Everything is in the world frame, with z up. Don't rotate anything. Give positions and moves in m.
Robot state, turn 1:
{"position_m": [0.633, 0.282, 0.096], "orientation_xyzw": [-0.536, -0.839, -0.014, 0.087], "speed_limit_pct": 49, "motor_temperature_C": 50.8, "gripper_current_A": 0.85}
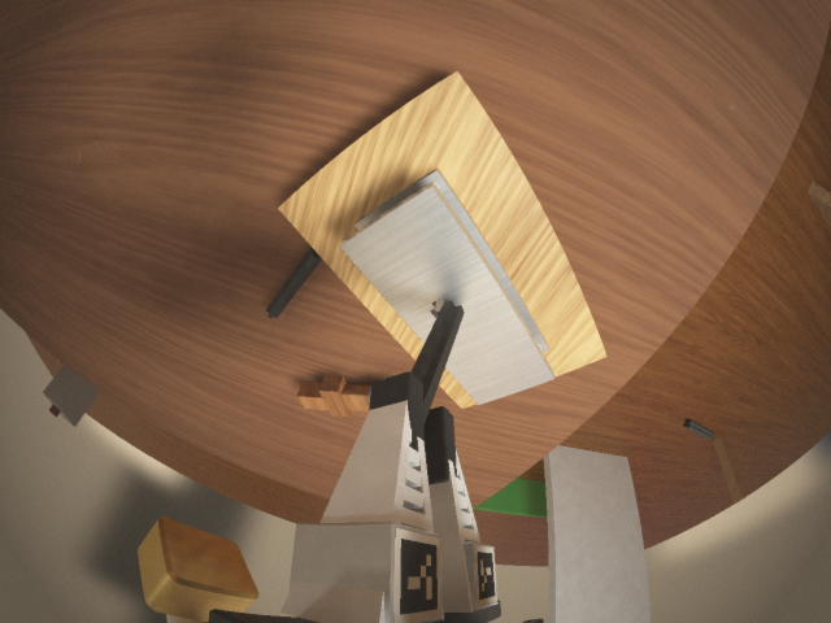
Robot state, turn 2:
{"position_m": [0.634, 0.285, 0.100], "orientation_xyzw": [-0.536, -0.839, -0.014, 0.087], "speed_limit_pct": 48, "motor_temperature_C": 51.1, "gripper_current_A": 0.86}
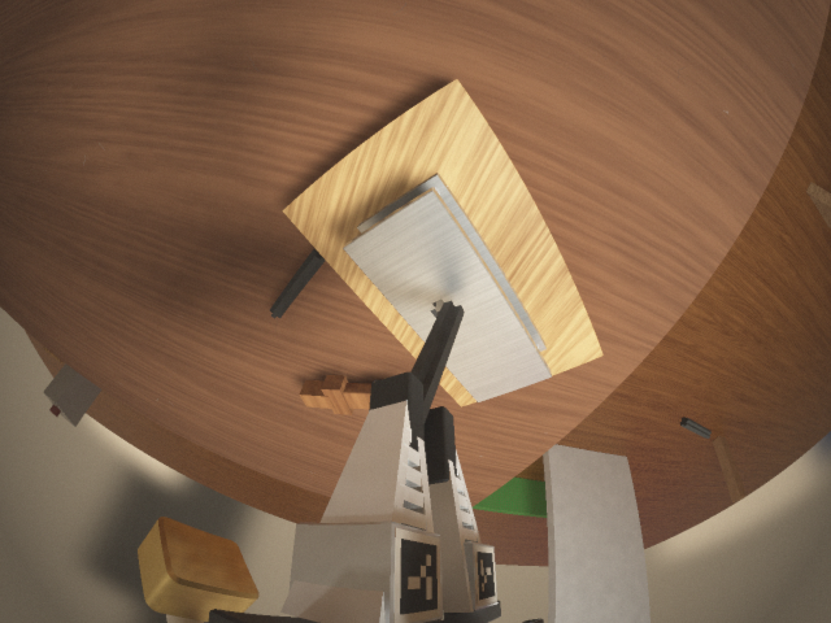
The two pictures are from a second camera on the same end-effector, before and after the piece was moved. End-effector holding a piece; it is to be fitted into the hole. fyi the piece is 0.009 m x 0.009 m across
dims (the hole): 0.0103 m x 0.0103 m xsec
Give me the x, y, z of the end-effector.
[0.634, 0.285, 0.100]
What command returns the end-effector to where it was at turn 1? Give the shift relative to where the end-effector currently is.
[-0.001, -0.003, -0.004]
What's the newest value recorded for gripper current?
0.86 A
